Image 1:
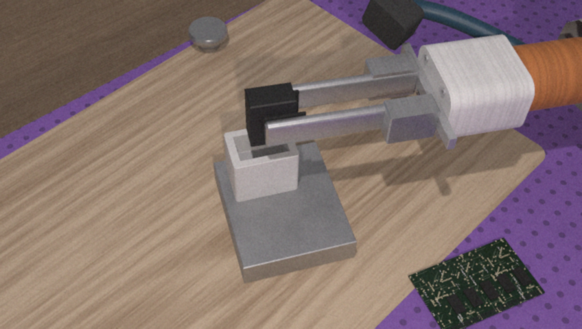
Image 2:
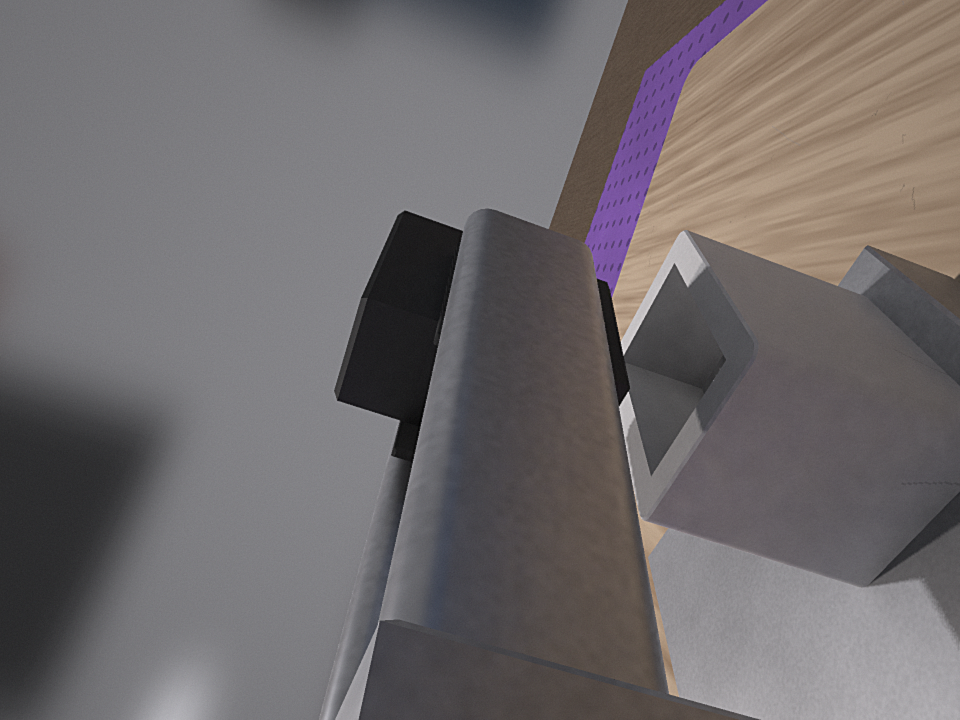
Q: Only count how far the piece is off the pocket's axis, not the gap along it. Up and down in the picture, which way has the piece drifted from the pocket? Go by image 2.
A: Down
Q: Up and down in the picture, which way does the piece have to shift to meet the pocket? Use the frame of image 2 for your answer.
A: Up
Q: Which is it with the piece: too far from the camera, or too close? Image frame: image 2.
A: Too close to the camera, 4.1 mm.
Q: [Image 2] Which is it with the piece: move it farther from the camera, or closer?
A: Move it farther from the camera, 4.1 mm.
